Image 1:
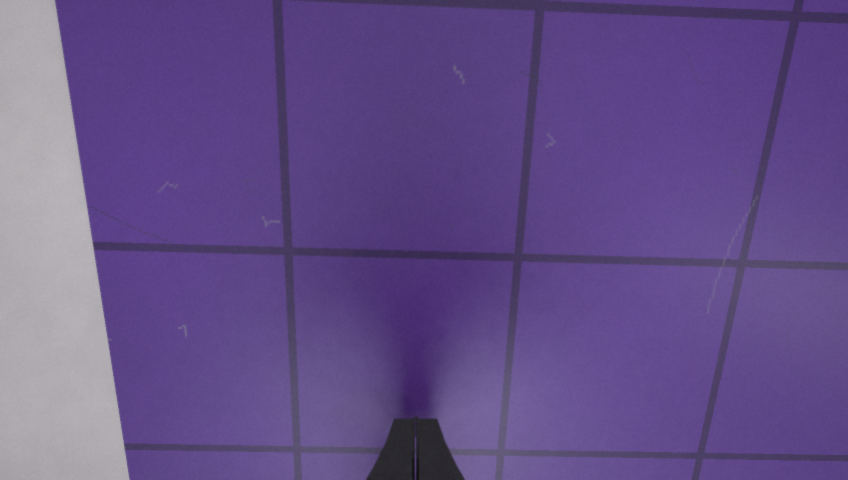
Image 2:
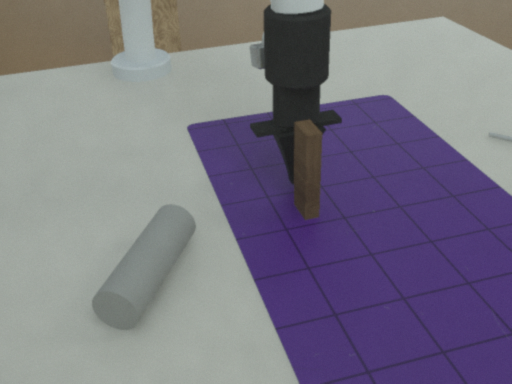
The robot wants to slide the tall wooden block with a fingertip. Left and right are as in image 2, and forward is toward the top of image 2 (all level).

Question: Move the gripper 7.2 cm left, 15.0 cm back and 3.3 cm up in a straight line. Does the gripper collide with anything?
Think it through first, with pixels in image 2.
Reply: Path of the gripper's tip: [295, 181] to [217, 247]
Height above the table: 0.5 cm to 3.8 cm
After 1.9 cm, a finger hits the tall wooden block at [309, 136].
Answer: Yes
